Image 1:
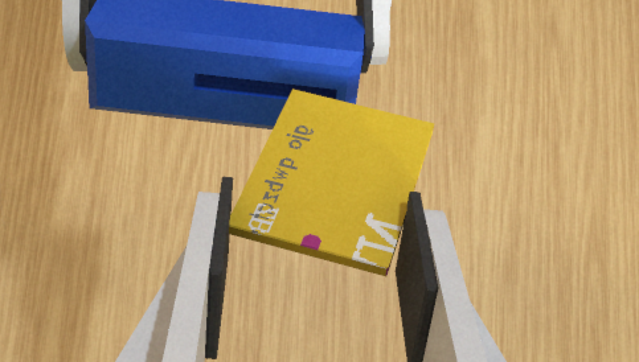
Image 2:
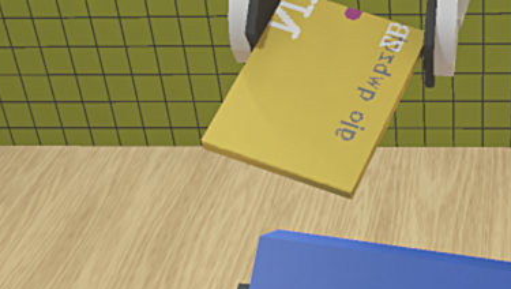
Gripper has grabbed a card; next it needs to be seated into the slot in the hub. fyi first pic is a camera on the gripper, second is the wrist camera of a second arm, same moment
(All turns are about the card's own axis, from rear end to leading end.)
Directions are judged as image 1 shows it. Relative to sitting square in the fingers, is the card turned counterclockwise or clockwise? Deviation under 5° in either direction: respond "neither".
neither
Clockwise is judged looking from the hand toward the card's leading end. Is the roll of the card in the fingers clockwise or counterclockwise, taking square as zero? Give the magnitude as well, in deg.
counterclockwise, 2°
